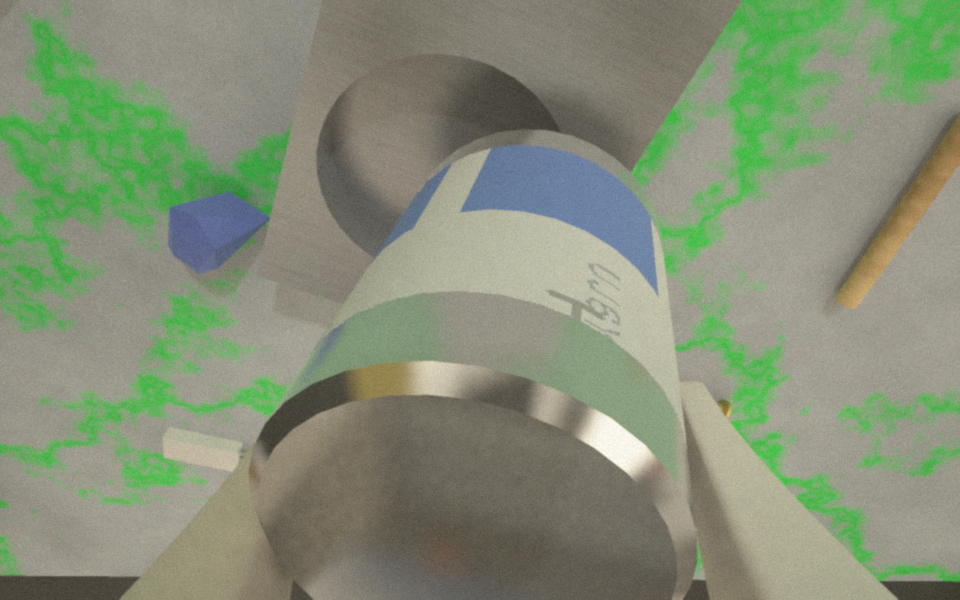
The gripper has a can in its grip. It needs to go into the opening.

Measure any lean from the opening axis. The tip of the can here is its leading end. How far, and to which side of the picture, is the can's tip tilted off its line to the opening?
8° to the right
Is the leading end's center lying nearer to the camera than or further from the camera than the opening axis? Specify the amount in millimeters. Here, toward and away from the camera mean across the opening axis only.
further, 7.0 mm
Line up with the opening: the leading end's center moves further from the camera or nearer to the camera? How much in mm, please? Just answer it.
nearer, 7.0 mm
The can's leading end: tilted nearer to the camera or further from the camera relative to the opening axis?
further
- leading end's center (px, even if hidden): (531, 248)
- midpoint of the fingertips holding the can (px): (492, 395)
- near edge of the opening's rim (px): (445, 54)
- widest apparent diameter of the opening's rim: 255 px
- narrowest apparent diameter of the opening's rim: 223 px
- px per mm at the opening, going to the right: 5.2
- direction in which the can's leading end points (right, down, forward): [0.18, -0.53, 0.83]
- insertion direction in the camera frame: [0.05, -0.65, 0.76]
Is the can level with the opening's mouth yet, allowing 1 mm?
no
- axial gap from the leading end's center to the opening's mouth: 9.9 mm
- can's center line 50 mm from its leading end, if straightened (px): (536, 475)
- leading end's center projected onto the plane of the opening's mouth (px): (531, 219)
